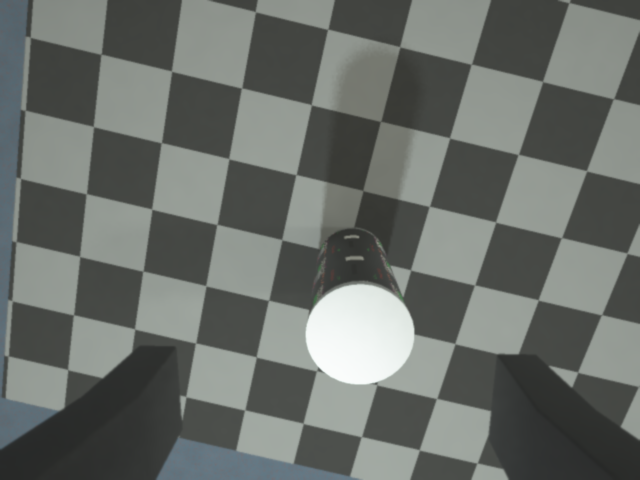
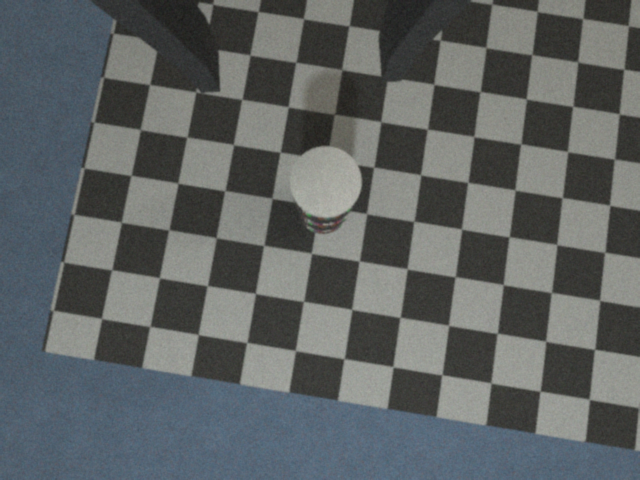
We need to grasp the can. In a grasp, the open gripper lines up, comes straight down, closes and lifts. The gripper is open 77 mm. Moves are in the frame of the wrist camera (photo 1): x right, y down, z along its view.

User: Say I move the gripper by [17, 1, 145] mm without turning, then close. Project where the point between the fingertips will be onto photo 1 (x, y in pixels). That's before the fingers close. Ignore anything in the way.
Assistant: [354, 308]

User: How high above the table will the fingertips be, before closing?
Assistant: 97 mm

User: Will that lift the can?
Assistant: Yes.
